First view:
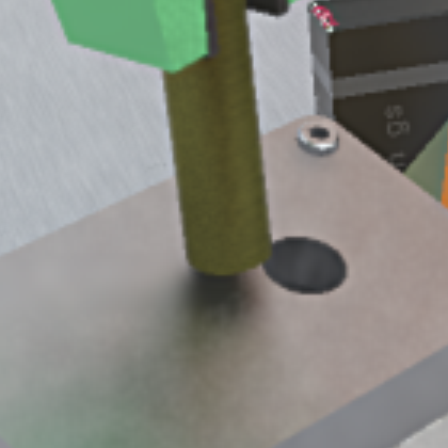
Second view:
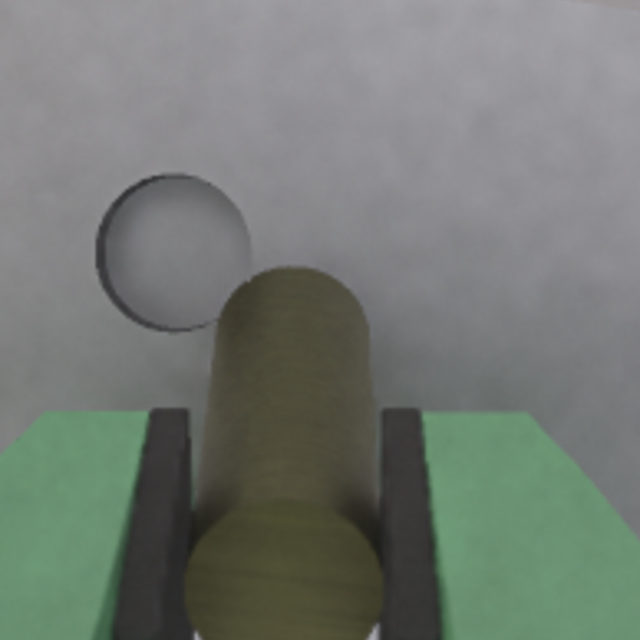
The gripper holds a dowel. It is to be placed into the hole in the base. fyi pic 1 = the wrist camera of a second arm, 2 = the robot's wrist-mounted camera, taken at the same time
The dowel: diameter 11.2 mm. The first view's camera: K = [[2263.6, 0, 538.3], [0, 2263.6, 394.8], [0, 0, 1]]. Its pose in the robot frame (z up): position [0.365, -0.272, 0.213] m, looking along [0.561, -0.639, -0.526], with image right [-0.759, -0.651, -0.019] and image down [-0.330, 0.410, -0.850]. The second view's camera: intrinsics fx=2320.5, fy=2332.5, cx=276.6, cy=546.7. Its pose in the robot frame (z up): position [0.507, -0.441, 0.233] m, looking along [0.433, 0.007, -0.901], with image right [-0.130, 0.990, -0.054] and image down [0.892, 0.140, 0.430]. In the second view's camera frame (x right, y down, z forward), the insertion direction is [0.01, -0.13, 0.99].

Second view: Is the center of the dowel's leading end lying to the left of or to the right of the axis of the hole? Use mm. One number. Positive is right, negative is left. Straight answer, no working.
9

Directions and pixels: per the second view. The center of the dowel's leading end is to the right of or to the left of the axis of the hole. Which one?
Right

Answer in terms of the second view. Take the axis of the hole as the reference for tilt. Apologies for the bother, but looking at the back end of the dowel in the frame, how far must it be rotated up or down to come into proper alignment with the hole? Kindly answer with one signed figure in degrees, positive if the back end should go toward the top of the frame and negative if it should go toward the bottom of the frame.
+17°

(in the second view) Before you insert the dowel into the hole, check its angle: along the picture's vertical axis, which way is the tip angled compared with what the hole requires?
Up

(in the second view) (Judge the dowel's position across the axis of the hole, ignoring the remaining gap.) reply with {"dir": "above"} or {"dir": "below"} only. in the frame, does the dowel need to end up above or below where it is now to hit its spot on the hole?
{"dir": "above"}

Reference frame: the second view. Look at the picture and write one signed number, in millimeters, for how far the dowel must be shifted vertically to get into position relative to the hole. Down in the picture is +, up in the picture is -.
-6 mm
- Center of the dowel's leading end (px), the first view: (229, 252)
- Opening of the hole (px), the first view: (304, 265)
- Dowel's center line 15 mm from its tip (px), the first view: (217, 149)
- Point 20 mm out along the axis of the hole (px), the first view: (328, 147)
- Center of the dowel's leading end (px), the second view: (292, 340)
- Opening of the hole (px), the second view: (173, 253)
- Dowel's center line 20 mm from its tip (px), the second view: (288, 445)
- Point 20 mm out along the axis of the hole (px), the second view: (156, 255)
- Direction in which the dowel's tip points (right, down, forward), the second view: [0.02, -0.42, 0.91]
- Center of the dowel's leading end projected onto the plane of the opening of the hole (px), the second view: (292, 338)
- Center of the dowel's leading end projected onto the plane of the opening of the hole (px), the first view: (226, 271)

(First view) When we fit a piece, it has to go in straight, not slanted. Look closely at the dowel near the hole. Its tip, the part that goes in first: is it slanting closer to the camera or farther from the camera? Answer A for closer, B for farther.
A

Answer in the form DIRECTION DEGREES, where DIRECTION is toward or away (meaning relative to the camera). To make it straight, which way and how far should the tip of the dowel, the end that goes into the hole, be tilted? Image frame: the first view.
away 10
